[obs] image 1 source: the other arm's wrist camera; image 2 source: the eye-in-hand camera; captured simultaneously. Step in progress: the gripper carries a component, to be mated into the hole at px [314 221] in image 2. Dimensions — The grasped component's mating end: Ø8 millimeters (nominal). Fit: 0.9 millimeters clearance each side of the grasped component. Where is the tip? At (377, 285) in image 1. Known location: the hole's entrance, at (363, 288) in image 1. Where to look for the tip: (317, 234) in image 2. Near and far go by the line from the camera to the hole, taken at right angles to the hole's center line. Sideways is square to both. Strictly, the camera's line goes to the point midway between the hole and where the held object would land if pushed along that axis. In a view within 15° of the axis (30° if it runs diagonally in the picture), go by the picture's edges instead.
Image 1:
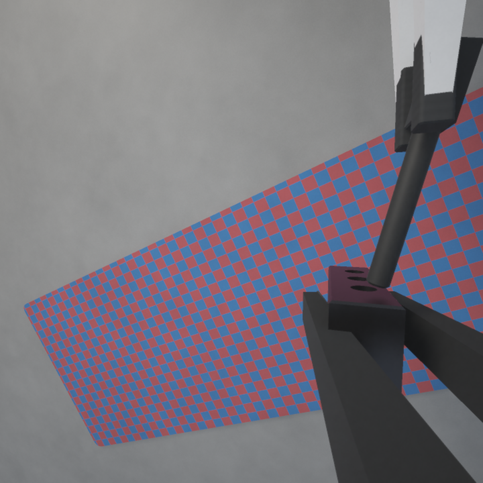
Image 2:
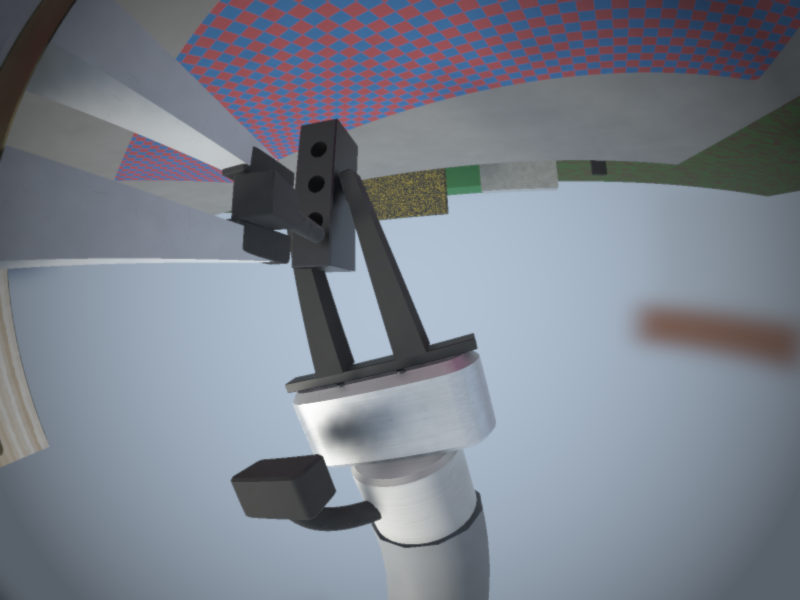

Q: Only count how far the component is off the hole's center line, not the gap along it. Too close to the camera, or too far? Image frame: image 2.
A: Too close.
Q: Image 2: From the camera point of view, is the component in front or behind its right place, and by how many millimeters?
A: In front, 7 mm
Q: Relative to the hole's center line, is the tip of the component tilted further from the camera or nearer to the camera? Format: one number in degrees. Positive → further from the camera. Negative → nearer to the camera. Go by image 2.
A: 13.0
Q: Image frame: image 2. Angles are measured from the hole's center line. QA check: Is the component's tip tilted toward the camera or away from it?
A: The tip is tilted 13.0° away from the camera.
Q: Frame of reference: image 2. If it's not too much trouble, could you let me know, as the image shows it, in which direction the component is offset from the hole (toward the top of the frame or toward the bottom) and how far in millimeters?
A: Toward the bottom of the frame, 5 mm
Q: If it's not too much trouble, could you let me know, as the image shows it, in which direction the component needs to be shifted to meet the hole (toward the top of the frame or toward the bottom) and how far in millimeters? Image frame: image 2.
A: Toward the top of the frame, 5 mm
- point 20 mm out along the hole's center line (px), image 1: (365, 238)
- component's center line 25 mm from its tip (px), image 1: (398, 218)
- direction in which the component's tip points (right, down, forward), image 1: [-0.21, 0.96, 0.18]
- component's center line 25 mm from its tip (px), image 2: (304, 226)
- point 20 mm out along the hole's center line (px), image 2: (295, 212)
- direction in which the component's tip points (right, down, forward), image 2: [-0.04, -0.07, 1.00]
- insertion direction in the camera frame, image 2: [0.18, -0.01, 0.98]
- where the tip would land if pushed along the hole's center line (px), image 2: (320, 235)
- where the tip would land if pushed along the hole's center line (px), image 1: (376, 293)
